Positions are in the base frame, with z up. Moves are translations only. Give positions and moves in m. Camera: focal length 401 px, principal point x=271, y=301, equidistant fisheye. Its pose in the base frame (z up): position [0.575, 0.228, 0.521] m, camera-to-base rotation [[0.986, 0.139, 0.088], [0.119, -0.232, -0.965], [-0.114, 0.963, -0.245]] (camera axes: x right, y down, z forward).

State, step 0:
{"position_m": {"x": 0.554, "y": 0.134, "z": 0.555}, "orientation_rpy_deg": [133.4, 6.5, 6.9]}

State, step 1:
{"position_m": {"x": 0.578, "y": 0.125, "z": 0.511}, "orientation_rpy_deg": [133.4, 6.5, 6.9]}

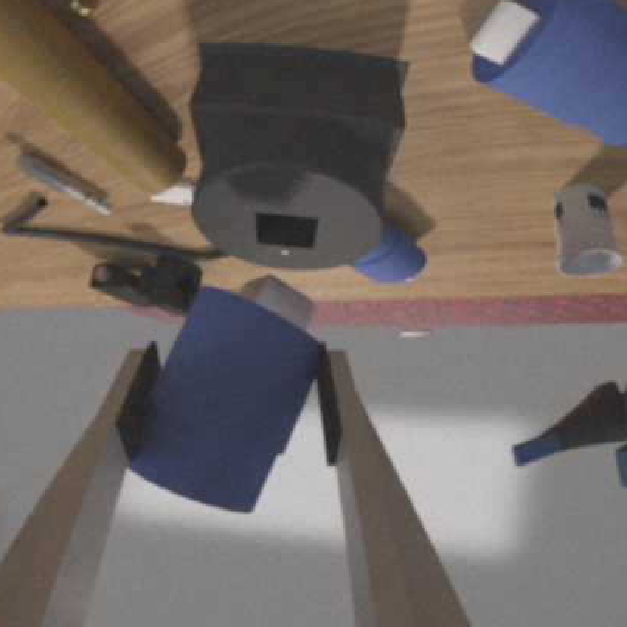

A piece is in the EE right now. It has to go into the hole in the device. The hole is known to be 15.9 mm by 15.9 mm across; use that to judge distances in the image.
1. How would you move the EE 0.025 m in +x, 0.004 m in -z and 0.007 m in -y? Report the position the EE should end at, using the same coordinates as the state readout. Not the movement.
{"x": 0.603, "y": 0.118, "z": 0.507}
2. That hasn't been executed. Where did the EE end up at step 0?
{"x": 0.554, "y": 0.134, "z": 0.555}
